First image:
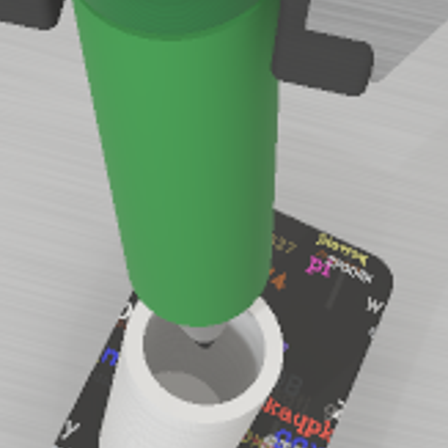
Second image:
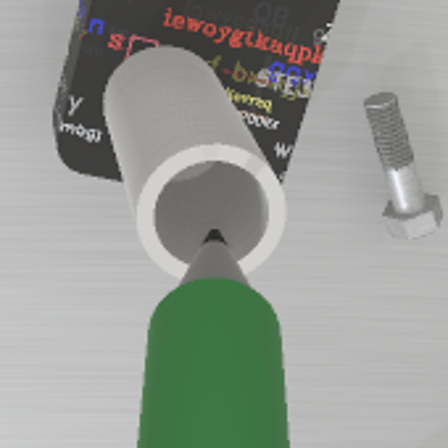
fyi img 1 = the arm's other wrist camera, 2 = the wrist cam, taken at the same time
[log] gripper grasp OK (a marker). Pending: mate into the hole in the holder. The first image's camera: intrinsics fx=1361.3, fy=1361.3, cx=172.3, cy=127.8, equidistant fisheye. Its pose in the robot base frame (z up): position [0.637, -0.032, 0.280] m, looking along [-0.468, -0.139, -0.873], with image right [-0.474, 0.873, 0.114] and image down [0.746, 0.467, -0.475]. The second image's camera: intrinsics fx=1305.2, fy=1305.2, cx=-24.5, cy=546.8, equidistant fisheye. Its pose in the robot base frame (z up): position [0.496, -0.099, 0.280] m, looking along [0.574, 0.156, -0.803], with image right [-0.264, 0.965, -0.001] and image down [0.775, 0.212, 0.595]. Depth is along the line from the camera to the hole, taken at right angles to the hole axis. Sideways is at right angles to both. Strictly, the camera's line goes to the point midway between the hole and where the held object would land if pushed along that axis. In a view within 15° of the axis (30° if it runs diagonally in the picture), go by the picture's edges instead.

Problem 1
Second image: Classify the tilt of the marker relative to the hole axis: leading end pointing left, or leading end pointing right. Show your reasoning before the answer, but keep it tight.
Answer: Leading end at (214, 233)
50 mm back along its center line: (214, 400)
If it were straight, that would be at (275, 387)
The difference has a component of 62.3 px left
At about 7.79 px/mm, that's 62.3 / 7.79 = 8.0 mm
Its back end leans asin(8.0 / 50) = 9° that way, so its leading end points right
=> right
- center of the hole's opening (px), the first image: (204, 346)
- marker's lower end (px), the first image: (205, 342)
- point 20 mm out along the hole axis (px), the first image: (223, 299)
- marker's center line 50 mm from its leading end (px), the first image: (194, 205)
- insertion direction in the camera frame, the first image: [-0.11, 0.47, 0.87]
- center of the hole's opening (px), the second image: (211, 215)
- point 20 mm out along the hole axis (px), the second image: (232, 265)
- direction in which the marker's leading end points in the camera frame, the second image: [0.15, -0.63, 0.76]
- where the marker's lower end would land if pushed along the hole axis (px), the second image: (209, 222)
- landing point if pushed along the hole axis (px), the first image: (201, 353)

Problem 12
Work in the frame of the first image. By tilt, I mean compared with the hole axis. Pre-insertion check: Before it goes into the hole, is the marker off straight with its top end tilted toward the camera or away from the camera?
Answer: Its top end is tilted 4° toward the camera.
